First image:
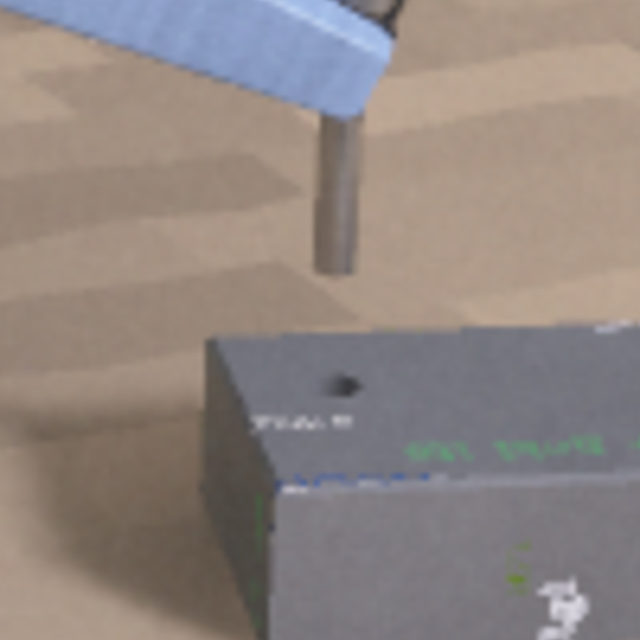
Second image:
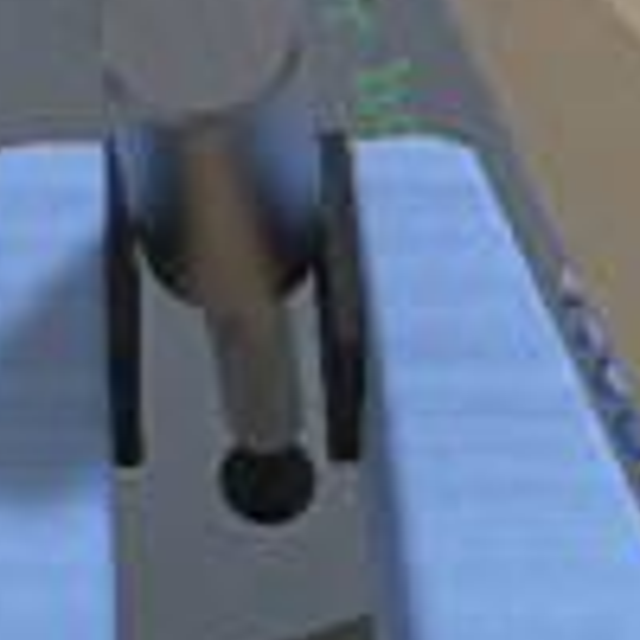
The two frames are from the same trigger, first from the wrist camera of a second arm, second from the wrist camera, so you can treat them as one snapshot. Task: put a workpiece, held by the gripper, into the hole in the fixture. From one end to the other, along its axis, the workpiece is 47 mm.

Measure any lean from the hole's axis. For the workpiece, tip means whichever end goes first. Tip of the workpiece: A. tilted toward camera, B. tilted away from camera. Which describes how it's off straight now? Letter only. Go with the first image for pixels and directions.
A

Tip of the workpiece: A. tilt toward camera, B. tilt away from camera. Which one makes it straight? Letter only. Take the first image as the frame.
B

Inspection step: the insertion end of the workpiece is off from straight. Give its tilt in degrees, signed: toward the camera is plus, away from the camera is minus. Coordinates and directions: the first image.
3°
